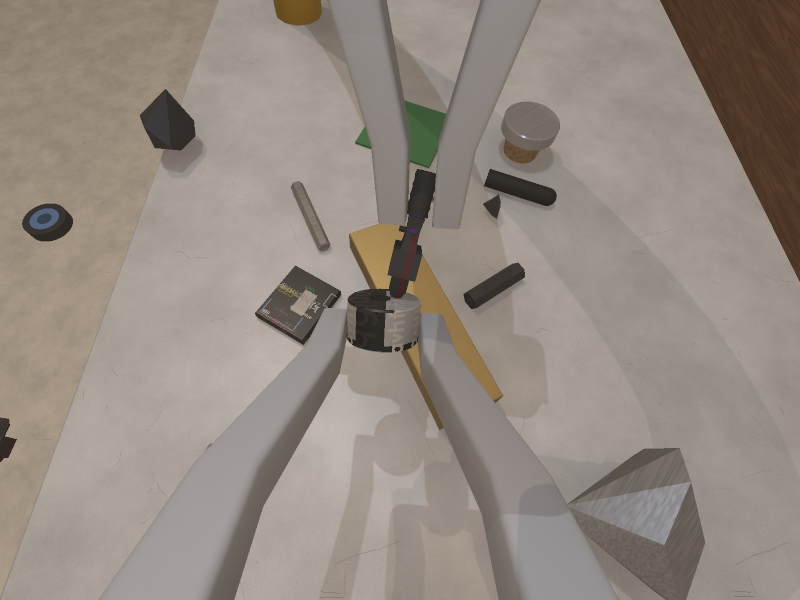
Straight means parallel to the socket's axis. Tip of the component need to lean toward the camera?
Yes
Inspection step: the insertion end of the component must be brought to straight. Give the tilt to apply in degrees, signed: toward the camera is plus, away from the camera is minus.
3°
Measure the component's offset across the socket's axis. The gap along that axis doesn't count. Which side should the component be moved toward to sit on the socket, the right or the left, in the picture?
left
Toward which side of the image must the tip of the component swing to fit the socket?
Right
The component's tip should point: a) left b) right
b
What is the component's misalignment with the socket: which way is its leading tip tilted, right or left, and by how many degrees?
Left, 10 degrees
